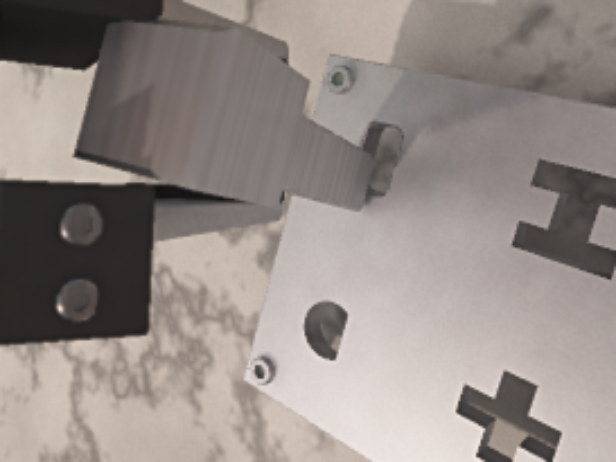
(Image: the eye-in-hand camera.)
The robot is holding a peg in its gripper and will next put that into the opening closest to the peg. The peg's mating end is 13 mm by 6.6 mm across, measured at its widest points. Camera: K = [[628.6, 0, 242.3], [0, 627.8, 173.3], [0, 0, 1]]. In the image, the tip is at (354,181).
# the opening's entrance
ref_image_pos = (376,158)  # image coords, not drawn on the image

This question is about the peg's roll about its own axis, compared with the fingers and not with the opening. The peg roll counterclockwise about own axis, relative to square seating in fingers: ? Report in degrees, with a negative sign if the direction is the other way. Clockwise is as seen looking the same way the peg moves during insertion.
-11
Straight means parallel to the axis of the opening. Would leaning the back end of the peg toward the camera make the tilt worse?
Yes
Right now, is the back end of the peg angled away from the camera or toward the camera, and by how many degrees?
Toward the camera, 10 degrees
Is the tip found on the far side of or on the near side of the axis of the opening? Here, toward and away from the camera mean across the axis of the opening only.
Far side
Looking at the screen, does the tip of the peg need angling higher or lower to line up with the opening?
Higher
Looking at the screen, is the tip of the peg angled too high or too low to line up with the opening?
Too low
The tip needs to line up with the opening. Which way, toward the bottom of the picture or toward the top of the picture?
Up
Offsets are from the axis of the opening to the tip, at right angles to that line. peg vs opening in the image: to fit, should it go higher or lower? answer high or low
high
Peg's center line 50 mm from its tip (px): (250,137)
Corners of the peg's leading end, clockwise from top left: (348,149), (376,155), (361,213), (333,206)
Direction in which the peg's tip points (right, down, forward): [0.47, 0.14, 0.87]
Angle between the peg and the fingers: 35°
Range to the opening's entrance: 14.0 cm
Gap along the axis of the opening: 1.3 mm
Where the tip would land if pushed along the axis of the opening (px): (357,181)
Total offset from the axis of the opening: 6.6 mm
